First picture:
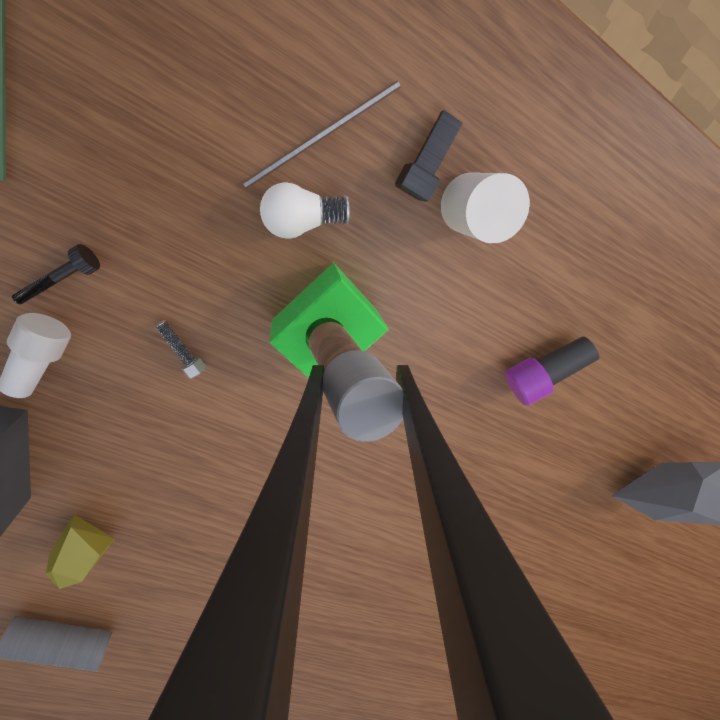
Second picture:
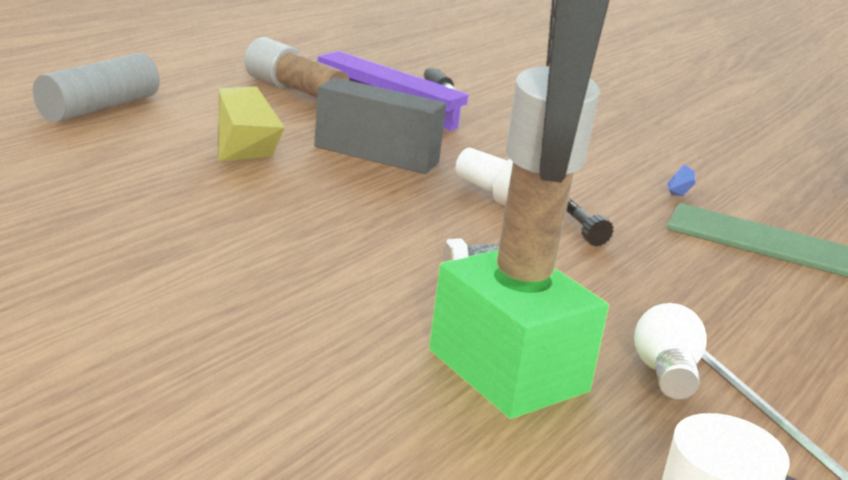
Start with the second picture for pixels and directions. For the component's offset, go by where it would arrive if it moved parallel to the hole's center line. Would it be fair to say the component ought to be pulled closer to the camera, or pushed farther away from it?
pushed

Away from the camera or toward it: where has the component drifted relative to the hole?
Toward it

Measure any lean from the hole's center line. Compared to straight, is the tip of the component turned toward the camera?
No
